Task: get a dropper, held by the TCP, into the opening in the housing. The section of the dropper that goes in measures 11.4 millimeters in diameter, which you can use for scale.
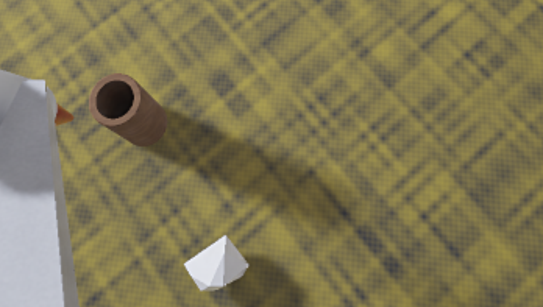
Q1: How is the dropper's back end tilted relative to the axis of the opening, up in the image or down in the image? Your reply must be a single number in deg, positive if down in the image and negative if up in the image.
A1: 9

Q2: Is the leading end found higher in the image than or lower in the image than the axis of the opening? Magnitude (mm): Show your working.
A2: Leading end at (70, 117), opening at (114, 99)
Gap along the axis ≈ 13.2 mm
Pushed straight in, it lands at (84, 125)
Its miss has a component of 26.3 px down in the image
Scale that way ≈ 3.05 px/mm
Offset = 26.3 / 3.05 = 8.6 mm
Answer: 8.6 mm lower

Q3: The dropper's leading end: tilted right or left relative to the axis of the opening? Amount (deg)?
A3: 5° left

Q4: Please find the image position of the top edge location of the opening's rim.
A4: (116, 80)

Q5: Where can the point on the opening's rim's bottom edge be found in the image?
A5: (112, 118)

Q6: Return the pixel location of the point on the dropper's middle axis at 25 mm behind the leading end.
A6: (44, 113)

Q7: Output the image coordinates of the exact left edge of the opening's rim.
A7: (95, 99)

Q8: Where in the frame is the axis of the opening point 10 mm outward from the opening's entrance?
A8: (105, 92)

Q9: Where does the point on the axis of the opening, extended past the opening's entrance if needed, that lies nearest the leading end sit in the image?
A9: (102, 89)
